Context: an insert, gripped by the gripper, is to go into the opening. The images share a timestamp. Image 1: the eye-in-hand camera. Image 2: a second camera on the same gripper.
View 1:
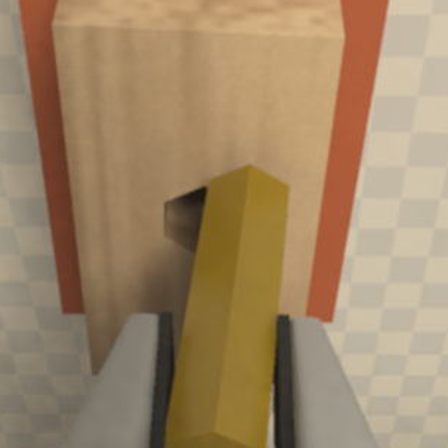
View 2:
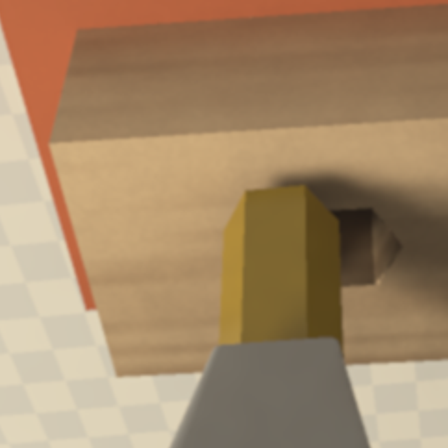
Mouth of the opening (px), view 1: (203, 222)
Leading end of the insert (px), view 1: (248, 200)
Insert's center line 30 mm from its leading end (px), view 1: (226, 370)
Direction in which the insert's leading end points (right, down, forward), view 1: [0.09, -0.76, 0.64]
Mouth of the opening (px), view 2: (344, 250)
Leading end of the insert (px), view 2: (280, 225)
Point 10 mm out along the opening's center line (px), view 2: (346, 311)
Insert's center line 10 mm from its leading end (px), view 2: (280, 294)
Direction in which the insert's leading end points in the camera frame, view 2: [-0.01, -0.81, 0.58]
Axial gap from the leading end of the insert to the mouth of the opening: 2.7 mm
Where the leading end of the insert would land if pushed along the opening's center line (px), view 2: (281, 209)
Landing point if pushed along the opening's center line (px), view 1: (248, 188)

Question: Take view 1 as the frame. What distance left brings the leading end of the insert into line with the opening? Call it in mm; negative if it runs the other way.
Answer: 6.2

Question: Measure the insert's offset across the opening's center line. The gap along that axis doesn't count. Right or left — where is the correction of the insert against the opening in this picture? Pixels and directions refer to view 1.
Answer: Left

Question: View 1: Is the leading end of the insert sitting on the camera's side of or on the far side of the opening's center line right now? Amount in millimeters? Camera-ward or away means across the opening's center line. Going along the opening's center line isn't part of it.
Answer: Camera's side, 6.4 mm

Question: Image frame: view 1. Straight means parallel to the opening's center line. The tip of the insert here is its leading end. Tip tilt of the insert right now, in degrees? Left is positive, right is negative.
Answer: -5°

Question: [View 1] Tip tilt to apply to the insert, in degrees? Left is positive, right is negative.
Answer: +5°

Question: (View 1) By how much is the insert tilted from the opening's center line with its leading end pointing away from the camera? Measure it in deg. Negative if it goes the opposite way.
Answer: 0

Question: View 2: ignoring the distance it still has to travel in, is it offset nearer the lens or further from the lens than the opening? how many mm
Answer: nearer the lens, 5.6 mm

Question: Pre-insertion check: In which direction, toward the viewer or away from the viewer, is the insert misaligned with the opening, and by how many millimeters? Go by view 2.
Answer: Toward the viewer, 5.6 mm

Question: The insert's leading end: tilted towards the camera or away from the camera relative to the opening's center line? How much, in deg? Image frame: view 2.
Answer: Towards, 5°
